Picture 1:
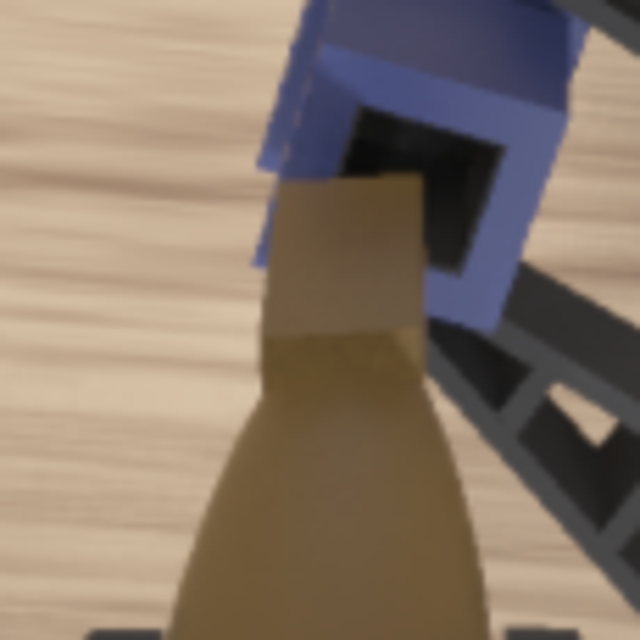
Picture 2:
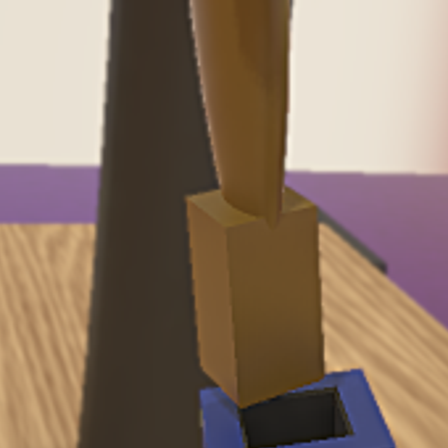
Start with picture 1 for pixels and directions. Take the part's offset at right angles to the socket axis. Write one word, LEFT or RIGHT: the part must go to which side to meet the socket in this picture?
RIGHT

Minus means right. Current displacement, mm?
3.0 mm

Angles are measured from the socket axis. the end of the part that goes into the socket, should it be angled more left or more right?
right

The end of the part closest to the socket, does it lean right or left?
It leans left.

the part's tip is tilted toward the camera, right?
yes

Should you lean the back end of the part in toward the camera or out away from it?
toward

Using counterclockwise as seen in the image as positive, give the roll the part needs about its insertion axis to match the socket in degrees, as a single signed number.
-19

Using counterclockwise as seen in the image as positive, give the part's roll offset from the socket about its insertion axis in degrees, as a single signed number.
19

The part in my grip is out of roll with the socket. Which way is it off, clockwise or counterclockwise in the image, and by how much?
Counterclockwise, by 19°.

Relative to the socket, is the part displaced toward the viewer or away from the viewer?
Away from the viewer
